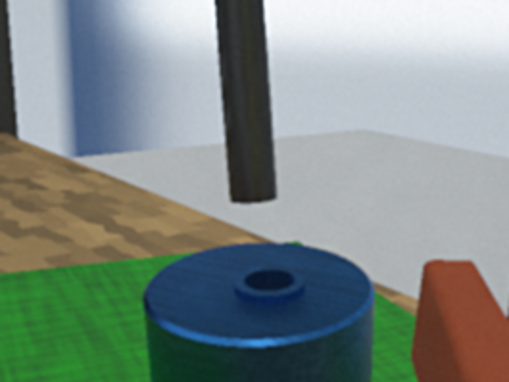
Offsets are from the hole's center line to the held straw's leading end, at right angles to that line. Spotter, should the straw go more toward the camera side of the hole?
Yes
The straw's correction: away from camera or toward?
Toward the camera.
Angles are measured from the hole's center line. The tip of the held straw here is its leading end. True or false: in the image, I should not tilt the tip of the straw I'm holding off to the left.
False
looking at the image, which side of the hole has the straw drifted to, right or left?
left
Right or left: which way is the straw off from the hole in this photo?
It's off to the left.
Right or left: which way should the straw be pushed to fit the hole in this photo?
It should be pushed to the right.
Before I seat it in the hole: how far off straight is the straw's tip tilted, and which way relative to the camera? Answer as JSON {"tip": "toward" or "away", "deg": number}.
{"tip": "toward", "deg": 9}
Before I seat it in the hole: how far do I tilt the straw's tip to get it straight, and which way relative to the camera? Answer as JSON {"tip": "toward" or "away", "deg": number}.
{"tip": "away", "deg": 9}
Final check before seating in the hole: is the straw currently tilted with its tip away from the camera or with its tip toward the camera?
It is tilted with its tip 9° toward the camera.
